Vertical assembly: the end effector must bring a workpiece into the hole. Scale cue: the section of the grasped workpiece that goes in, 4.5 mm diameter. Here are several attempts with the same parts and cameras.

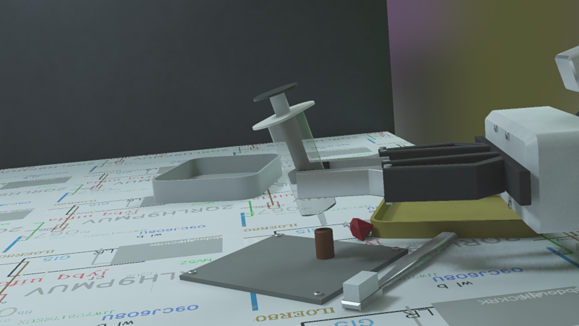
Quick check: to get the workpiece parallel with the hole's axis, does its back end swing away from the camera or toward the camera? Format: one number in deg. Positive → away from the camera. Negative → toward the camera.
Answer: 2.5
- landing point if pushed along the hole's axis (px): [324, 226]
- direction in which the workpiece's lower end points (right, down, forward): [0.34, 0.92, 0.19]

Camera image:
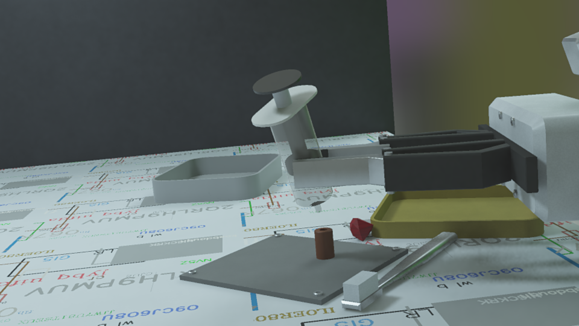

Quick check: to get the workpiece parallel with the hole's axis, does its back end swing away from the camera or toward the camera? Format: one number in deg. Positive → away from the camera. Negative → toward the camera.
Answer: 18.2
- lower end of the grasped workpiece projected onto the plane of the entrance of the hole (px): [320, 229]
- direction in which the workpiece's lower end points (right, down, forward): [0.28, 0.85, 0.45]

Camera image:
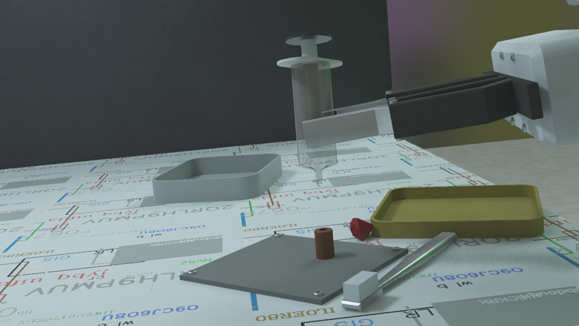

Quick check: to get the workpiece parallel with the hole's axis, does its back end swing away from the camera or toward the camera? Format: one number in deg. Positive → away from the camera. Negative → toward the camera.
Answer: -11.1
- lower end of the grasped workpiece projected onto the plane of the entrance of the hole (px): [323, 230]
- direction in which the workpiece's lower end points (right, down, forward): [0.07, 1.00, -0.03]

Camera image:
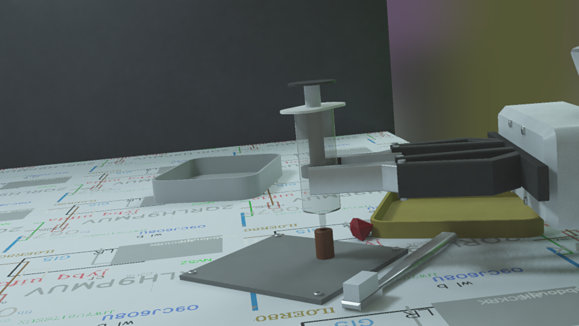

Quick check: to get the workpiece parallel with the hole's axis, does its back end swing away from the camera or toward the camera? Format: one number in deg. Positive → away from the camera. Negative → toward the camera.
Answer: 0.0
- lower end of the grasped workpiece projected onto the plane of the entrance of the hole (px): [323, 229]
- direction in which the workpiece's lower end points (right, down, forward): [0.09, 0.98, 0.16]

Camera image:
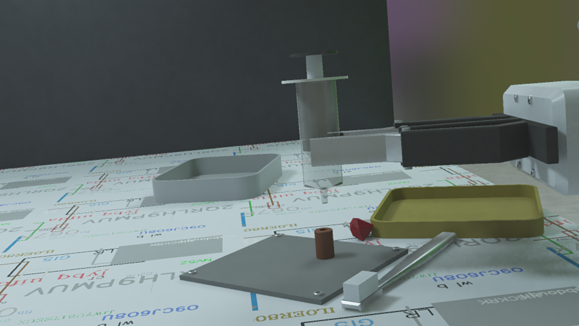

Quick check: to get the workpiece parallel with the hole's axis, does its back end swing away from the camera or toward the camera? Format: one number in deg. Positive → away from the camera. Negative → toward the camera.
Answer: -3.0
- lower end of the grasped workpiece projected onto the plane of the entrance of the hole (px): [327, 233]
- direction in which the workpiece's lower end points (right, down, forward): [0.08, 0.99, 0.11]

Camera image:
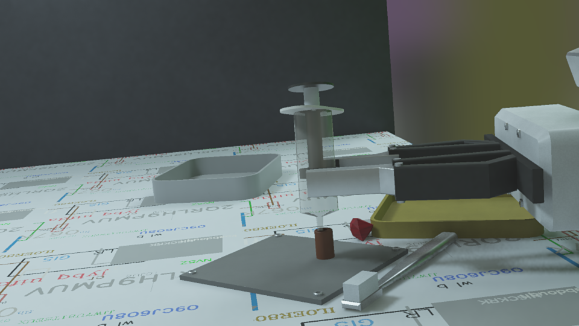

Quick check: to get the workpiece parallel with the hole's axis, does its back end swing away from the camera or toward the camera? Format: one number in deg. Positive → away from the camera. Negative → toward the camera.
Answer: -13.2
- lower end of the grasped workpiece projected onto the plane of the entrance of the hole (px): [320, 231]
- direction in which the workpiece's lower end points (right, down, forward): [0.06, 1.00, -0.07]

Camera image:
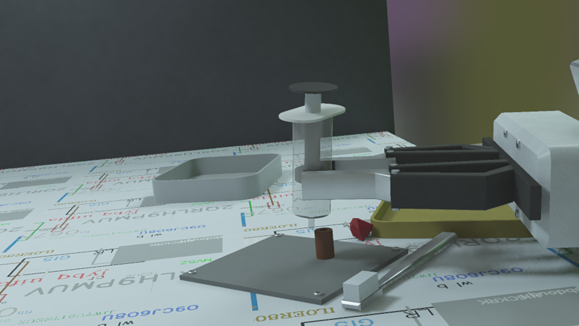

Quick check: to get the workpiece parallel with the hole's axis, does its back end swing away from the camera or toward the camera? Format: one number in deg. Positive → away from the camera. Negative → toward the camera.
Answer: 7.7
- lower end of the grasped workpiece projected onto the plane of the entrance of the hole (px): [311, 229]
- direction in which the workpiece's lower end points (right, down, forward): [0.00, 0.96, 0.29]

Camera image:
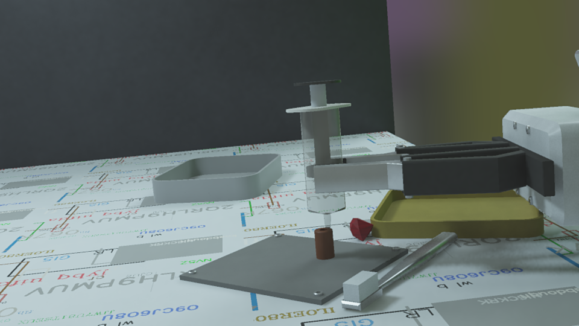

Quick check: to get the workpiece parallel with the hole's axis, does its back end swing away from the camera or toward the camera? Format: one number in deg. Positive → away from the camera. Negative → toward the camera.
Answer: -2.5
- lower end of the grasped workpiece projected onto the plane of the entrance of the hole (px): [328, 229]
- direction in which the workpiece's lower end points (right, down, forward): [0.08, 0.99, 0.12]
